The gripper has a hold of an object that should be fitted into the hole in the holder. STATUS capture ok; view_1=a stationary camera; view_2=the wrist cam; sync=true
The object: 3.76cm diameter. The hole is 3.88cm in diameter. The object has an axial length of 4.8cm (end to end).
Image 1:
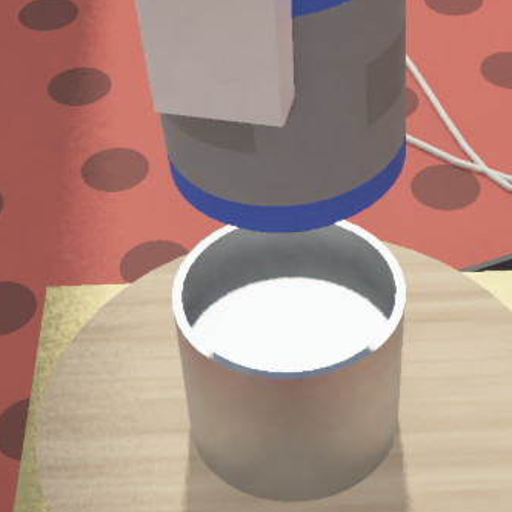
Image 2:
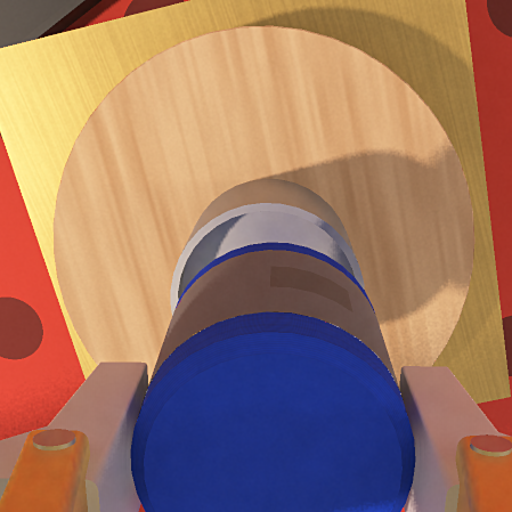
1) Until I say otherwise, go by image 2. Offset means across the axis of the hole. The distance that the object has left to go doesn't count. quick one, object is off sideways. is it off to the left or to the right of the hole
to the right
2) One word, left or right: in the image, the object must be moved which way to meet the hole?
left
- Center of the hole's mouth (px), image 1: [288, 290]
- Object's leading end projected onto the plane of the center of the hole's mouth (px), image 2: [275, 297]
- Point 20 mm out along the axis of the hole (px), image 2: [266, 330]
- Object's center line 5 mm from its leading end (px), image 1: [286, 136]
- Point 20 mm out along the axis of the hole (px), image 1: [285, 206]
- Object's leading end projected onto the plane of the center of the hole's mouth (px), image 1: [293, 297]
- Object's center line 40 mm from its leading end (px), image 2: [273, 446]
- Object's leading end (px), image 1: [288, 161]
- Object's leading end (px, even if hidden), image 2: [274, 342]
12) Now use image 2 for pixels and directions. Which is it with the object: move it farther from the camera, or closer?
Move it farther from the camera, 1.3 mm.
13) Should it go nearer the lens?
No
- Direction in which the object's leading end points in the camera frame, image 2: [0.00, -0.46, 0.89]
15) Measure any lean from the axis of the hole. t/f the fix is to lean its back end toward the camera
true
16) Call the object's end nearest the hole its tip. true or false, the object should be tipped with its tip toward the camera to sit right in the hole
false
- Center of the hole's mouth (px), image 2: [267, 302]
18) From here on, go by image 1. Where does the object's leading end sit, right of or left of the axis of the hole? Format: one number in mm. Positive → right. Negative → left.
0.8
